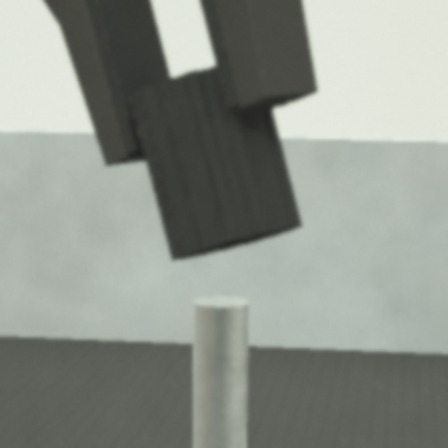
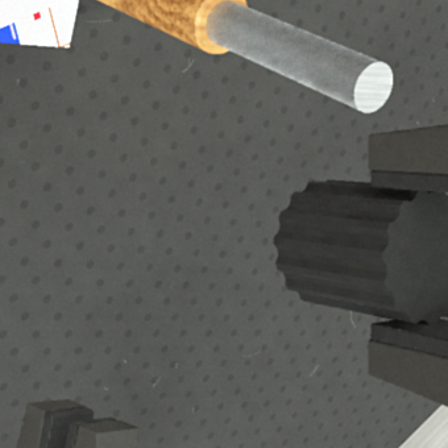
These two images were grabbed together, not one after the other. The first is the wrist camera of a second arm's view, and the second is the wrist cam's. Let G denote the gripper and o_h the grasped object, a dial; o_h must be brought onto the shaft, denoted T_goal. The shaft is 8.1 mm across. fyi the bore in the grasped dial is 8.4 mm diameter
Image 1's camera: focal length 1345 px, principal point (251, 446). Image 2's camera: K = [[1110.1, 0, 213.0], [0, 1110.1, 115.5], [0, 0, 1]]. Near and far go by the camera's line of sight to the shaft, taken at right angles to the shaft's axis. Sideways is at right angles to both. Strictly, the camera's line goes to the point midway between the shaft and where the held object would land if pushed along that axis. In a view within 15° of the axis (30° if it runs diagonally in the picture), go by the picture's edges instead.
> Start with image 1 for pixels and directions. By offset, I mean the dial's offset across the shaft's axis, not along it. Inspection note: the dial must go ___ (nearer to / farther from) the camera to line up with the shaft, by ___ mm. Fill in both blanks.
Farther from, 24.8 mm
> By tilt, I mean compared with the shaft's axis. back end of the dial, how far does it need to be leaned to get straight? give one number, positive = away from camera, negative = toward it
-12°
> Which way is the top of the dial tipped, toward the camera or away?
away
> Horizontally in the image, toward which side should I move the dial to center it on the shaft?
The left.
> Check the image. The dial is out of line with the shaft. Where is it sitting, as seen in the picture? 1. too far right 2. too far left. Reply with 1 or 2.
1
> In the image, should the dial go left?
Yes
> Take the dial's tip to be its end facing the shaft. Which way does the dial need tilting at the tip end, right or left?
Left
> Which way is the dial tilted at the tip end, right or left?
Right
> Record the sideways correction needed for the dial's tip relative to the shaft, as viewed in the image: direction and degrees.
Left, 15°
